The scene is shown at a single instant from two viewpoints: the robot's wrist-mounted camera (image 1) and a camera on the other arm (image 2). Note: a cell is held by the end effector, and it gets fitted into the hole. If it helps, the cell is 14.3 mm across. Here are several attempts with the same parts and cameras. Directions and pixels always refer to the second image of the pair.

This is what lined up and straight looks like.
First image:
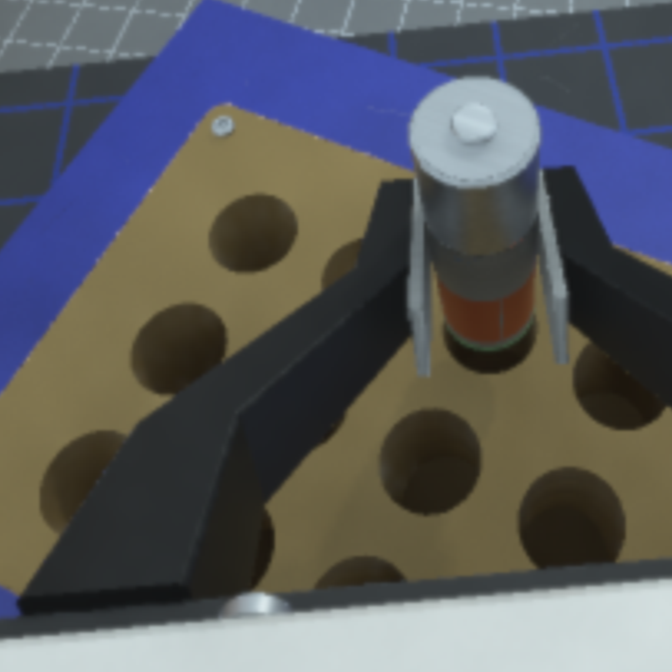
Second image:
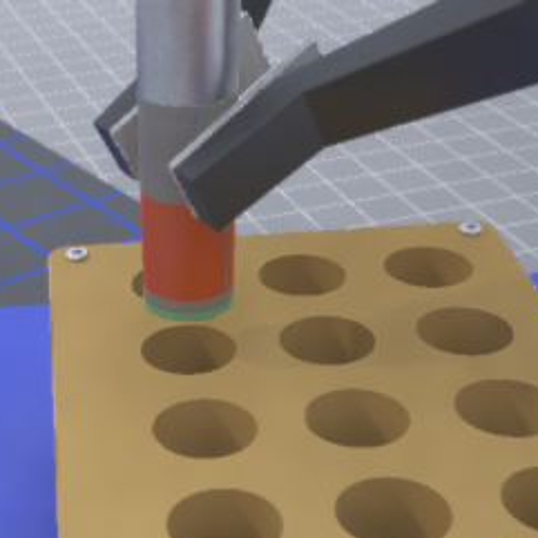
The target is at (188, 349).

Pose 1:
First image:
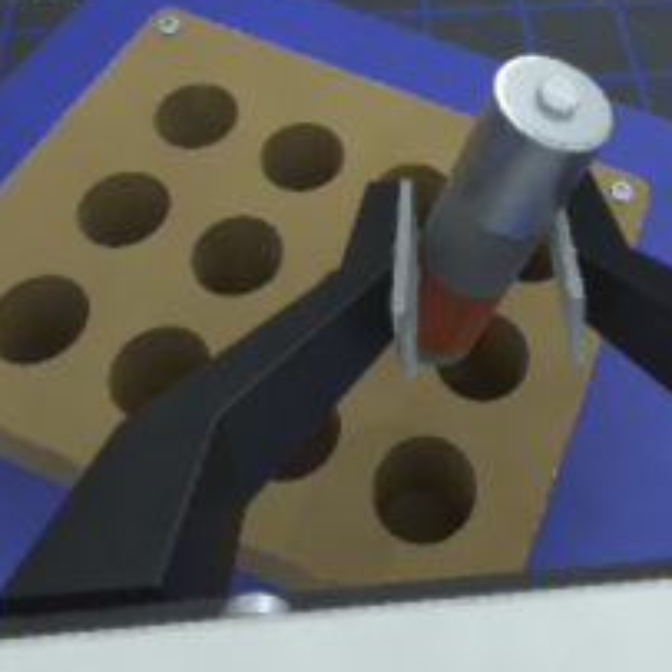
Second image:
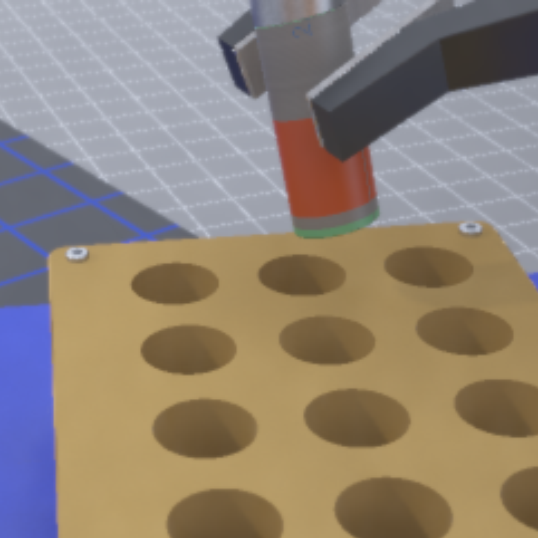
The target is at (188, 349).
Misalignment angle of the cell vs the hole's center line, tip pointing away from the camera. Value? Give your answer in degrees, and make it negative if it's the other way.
-9
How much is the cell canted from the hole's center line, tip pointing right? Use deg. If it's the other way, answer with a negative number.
14
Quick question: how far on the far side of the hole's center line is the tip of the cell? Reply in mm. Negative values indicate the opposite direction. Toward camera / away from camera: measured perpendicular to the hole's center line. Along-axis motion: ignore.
19.2
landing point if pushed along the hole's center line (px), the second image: (331, 294)
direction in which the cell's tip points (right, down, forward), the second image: [0.26, 0.85, 0.47]
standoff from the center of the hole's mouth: 13.0 mm
